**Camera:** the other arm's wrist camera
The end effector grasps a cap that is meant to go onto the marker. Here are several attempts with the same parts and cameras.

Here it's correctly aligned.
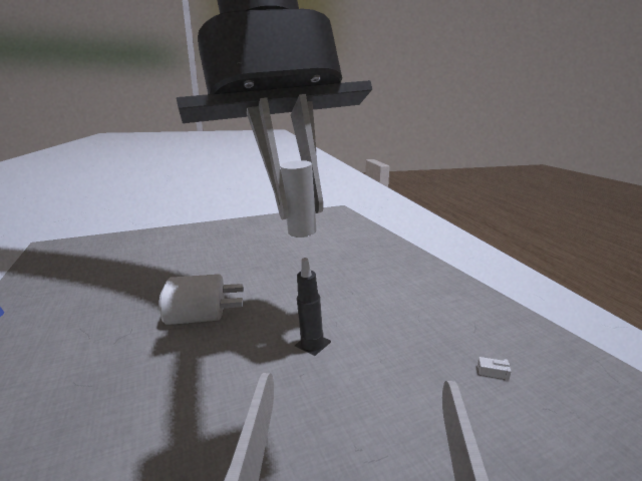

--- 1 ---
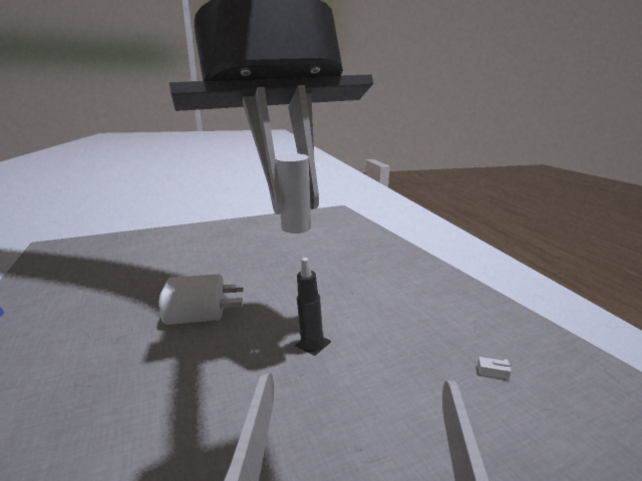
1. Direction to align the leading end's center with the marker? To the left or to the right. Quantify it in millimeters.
Right, 3.0 mm

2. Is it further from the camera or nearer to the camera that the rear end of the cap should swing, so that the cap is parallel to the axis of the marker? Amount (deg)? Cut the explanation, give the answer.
0 deg

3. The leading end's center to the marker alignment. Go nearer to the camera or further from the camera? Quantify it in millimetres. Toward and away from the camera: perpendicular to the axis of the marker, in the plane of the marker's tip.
Further, 5.2 mm

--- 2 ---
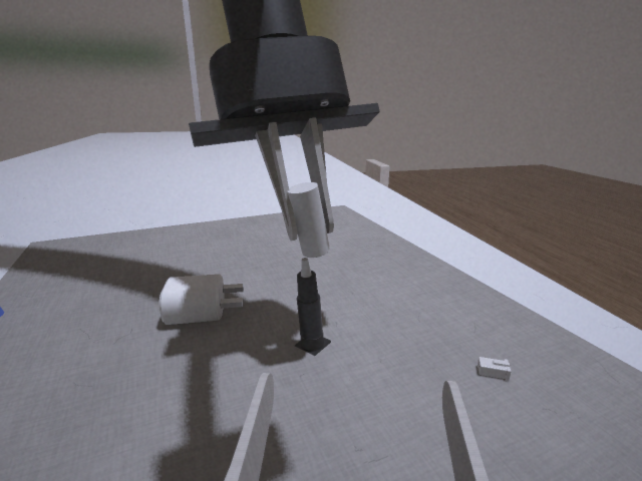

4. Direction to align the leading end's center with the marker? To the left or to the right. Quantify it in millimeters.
Left, 6.8 mm

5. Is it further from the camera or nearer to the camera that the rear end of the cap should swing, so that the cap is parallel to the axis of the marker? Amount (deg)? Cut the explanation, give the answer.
0 deg

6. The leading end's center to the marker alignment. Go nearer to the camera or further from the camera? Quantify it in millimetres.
Further, 2.8 mm
